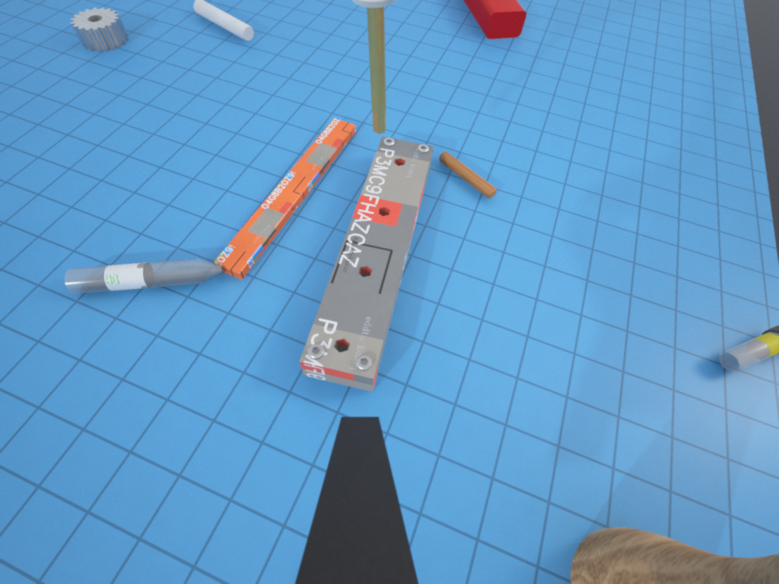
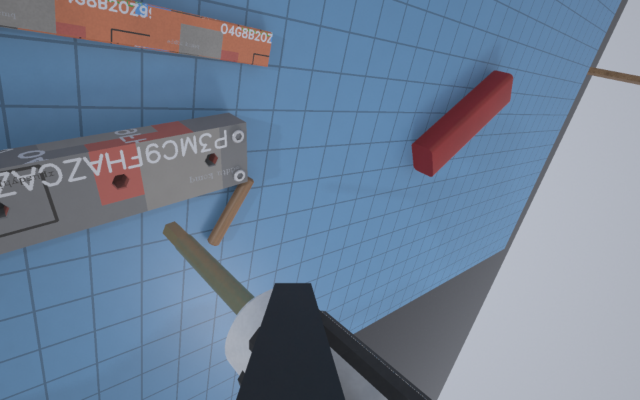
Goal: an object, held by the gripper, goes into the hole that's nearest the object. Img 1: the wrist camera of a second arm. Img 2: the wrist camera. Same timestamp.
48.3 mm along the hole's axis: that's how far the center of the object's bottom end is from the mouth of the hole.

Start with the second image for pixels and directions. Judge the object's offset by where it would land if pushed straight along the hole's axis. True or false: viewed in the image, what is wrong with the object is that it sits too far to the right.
True

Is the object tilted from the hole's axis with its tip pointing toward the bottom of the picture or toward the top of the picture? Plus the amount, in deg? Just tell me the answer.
3.8 deg down

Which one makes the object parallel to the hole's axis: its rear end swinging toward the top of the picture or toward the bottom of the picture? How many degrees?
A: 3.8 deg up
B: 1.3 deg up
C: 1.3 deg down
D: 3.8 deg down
D

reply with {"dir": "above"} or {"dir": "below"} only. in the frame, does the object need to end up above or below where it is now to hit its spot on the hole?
{"dir": "below"}

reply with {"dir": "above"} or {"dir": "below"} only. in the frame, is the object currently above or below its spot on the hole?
{"dir": "above"}
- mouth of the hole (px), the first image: (384, 211)
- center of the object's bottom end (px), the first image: (379, 130)
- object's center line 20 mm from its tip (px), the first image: (378, 86)
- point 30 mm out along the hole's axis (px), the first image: (386, 166)
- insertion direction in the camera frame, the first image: [-0.05, 0.53, 0.85]
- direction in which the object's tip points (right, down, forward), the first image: [0.01, 0.54, 0.84]
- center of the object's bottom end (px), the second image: (171, 229)
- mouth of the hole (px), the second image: (121, 181)
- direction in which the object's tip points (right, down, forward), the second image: [-0.66, -0.37, 0.65]
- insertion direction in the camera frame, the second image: [-0.65, -0.43, 0.62]
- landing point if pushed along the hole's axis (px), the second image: (121, 171)
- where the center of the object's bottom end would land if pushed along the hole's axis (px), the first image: (376, 208)
